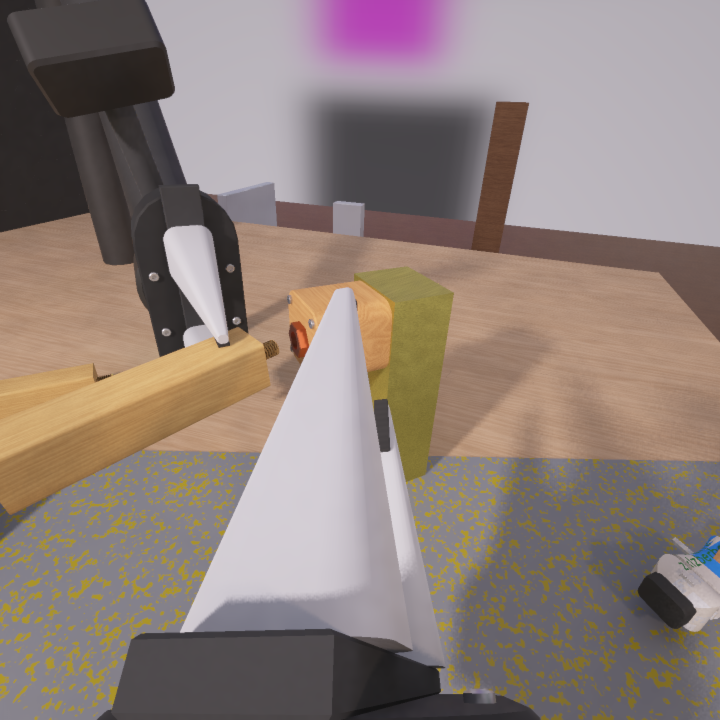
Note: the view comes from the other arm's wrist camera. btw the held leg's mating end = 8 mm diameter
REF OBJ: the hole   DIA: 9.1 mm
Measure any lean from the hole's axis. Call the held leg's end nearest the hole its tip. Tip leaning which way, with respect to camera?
Away from the camera.
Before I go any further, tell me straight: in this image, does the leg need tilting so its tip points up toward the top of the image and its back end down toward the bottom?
No
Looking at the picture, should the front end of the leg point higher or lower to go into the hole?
lower
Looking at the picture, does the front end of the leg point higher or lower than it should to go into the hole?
higher
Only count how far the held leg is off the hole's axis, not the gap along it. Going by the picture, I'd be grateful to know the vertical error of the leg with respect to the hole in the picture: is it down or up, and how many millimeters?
Down, 1.4 mm
